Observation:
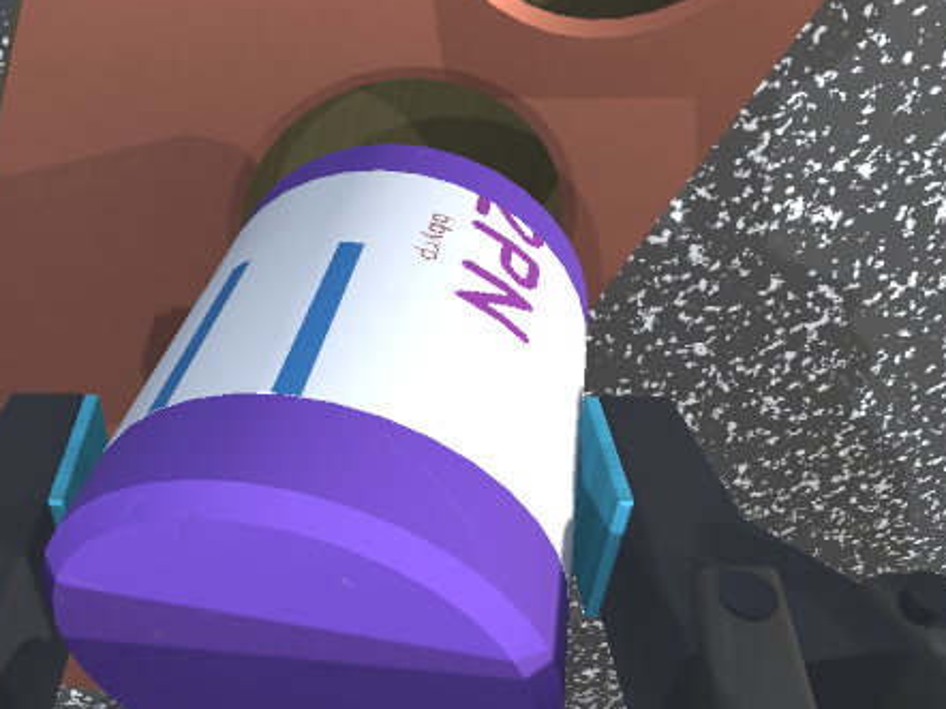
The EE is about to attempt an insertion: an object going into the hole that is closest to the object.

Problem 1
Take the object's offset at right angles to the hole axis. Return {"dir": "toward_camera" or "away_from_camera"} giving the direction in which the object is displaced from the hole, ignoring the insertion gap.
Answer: {"dir": "toward_camera"}

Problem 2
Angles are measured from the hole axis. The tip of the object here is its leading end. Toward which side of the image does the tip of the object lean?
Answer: Right
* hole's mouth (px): (403, 236)
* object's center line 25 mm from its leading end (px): (367, 425)
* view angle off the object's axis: 38°
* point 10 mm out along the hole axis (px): (410, 274)
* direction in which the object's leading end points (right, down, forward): [0.23, -0.63, 0.74]
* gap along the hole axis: 16.9 mm
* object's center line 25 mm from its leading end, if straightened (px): (433, 428)
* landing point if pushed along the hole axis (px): (395, 230)
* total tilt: 17°
